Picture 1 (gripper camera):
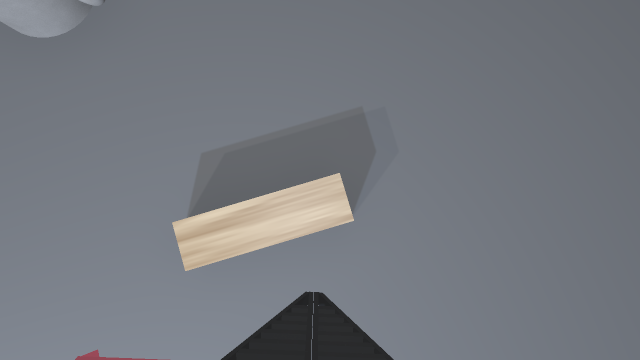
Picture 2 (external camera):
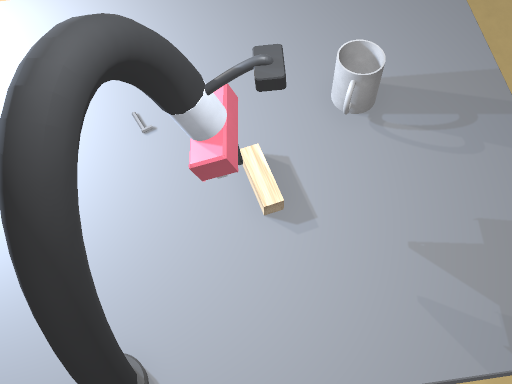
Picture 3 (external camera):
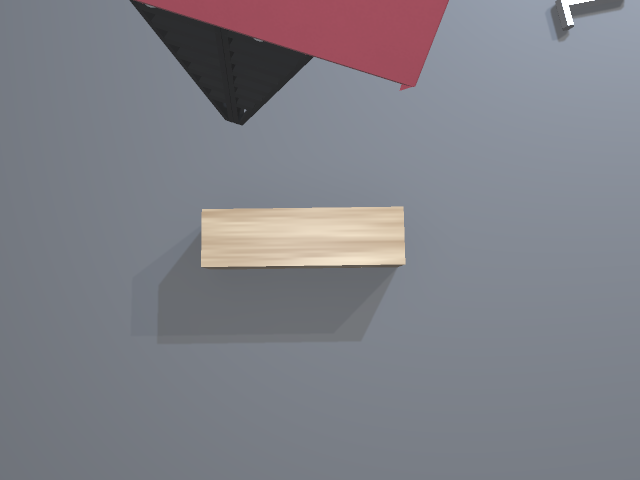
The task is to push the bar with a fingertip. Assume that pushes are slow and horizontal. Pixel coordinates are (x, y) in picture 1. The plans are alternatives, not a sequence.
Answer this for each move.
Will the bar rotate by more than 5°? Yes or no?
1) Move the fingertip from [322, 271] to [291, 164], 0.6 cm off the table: Yes
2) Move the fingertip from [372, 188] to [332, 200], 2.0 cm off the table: No
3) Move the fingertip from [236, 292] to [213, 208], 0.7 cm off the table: Yes
